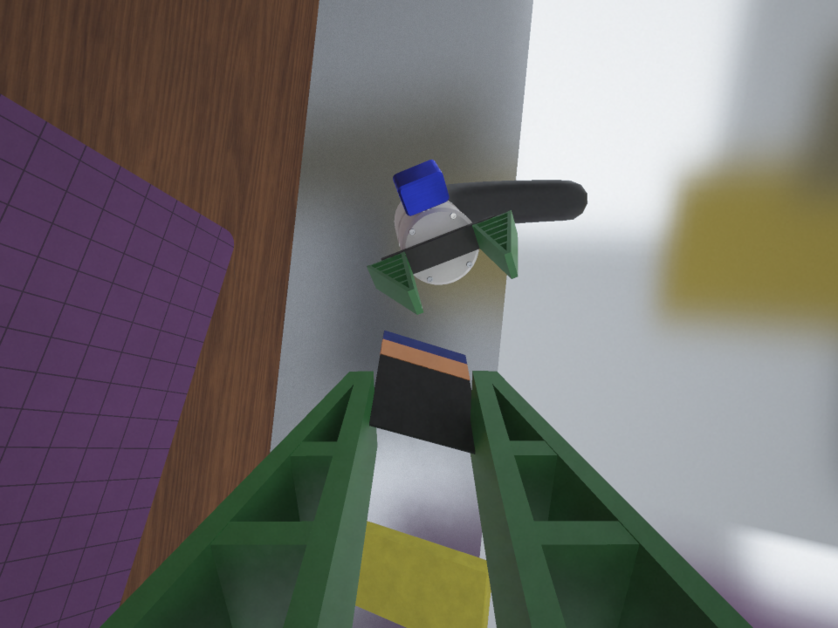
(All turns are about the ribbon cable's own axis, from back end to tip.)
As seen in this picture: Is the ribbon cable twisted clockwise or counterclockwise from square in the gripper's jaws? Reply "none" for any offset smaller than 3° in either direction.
clockwise
